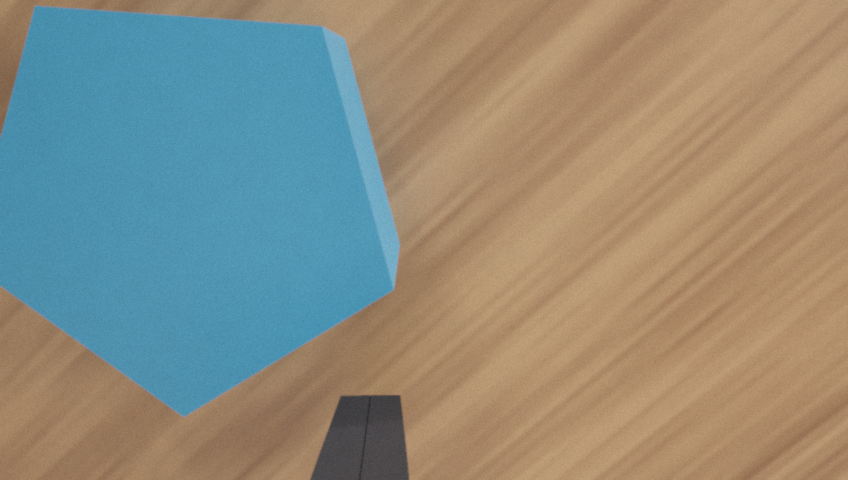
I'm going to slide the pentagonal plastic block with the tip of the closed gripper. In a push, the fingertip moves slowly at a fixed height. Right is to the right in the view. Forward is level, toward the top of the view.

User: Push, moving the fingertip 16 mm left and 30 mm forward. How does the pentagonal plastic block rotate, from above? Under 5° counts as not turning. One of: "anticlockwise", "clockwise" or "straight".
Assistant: straight
